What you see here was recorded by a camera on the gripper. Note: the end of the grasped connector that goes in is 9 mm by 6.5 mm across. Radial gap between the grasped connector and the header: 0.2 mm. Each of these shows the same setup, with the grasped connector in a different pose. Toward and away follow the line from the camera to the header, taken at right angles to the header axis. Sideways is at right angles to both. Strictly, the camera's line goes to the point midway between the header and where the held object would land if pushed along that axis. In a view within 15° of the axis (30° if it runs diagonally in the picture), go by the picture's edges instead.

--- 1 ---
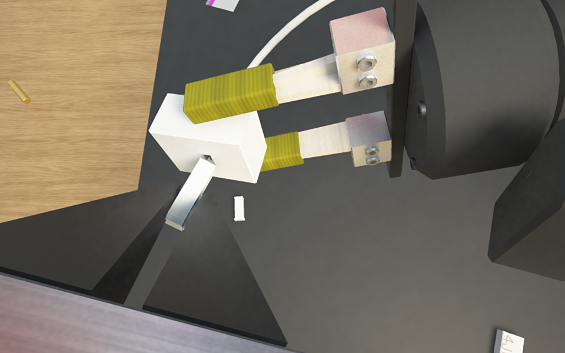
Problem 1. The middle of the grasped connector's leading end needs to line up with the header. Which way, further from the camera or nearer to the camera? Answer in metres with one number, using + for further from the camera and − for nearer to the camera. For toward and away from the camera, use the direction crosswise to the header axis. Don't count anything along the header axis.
-0.0003
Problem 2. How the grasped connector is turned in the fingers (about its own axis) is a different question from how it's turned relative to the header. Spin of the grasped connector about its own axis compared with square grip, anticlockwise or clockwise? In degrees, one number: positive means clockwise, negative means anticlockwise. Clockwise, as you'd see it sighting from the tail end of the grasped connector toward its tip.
0

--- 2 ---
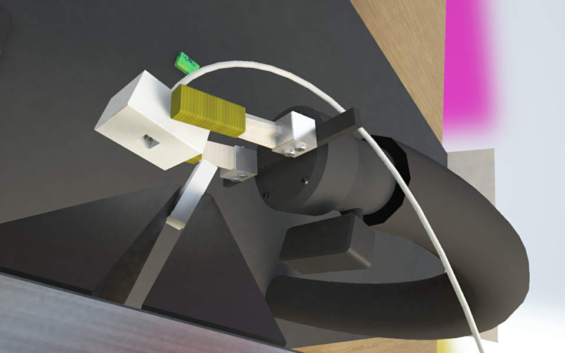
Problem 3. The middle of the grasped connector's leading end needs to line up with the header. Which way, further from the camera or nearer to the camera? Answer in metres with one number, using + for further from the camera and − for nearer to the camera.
0.0165
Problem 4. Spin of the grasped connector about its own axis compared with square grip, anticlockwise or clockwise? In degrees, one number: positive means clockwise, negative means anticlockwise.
16

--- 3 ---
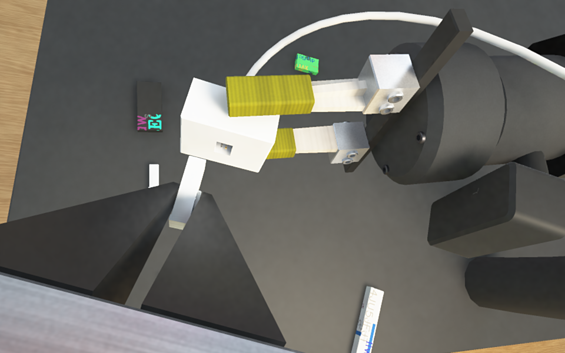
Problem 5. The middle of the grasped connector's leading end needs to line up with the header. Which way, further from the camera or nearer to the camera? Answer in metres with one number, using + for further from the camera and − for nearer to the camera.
0.0003
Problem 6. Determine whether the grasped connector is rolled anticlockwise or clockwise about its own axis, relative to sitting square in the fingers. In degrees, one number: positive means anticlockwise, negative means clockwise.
0

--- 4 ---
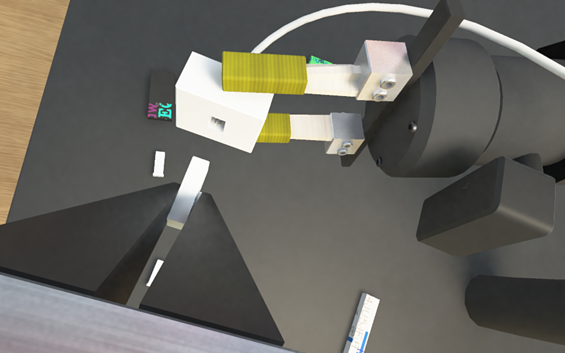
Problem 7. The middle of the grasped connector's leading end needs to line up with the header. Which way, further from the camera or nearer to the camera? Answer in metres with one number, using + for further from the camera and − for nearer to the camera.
0.0000
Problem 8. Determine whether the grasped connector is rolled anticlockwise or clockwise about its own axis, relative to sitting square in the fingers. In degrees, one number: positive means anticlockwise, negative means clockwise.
0

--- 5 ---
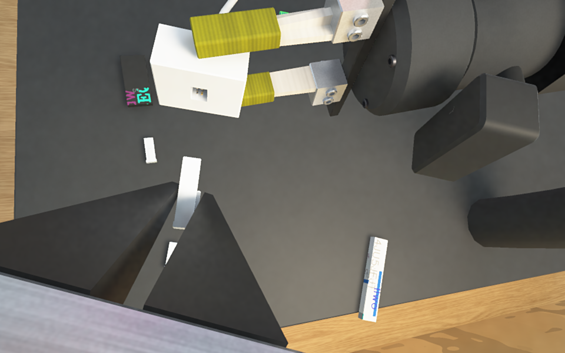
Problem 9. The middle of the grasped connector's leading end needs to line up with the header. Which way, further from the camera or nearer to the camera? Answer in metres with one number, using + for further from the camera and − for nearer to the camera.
0.0009
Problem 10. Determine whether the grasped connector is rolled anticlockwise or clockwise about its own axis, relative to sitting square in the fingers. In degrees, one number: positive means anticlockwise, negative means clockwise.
-2

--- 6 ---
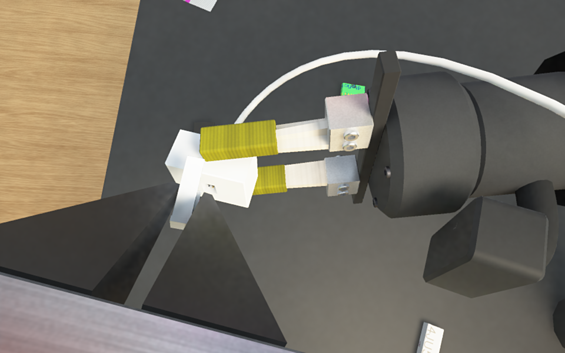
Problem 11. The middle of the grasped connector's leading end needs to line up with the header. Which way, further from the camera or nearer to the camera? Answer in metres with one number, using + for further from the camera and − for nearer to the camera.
0.0263
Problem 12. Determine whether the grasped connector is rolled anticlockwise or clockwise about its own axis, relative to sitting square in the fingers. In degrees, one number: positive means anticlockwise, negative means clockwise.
0
